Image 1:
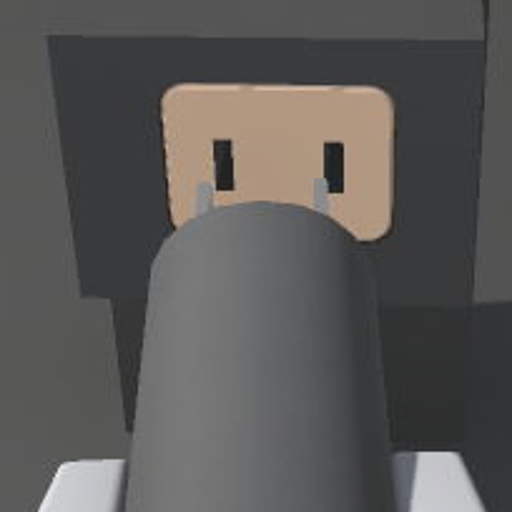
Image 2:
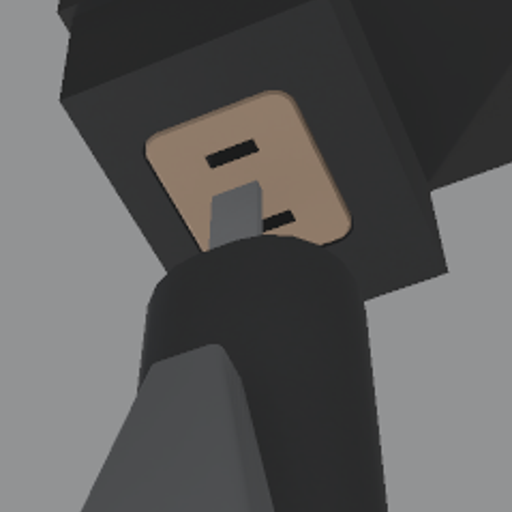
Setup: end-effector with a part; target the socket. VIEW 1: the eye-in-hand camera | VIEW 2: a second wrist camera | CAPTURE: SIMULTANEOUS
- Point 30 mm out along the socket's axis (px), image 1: (254, 329)
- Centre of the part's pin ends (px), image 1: (263, 202)
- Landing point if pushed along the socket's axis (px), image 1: (268, 166)

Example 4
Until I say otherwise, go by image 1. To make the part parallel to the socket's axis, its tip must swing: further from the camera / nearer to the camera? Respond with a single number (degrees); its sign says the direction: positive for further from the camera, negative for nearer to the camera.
-1

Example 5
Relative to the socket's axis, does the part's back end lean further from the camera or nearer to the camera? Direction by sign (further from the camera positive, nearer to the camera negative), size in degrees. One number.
-1
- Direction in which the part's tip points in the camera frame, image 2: [-0.01, -0.57, 0.82]
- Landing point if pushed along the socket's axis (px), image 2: (254, 195)

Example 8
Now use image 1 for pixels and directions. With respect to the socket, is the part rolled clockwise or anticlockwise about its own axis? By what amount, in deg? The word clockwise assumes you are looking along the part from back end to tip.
0°
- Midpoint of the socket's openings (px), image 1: (278, 166)
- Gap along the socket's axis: 7.4 mm
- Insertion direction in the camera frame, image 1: [0.08, -0.58, 0.81]
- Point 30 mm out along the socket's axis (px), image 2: (258, 343)
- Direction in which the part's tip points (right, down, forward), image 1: [-0.01, -0.57, 0.82]

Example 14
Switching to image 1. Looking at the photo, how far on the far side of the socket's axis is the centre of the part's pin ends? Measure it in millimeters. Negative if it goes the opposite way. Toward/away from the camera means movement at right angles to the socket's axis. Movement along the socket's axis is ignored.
0.2

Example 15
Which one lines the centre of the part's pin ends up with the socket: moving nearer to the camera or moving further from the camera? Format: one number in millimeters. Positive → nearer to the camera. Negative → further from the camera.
0.2

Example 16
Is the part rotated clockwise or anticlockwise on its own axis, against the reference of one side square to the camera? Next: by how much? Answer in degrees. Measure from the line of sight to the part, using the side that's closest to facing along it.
2° anticlockwise
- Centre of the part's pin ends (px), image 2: (256, 229)
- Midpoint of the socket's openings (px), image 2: (251, 189)

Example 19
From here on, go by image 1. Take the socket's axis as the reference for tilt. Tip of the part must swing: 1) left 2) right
2

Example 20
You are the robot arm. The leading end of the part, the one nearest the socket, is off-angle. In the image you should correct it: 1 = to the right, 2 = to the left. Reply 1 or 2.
1
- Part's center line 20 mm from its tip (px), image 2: (256, 324)

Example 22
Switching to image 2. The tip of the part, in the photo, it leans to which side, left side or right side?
right
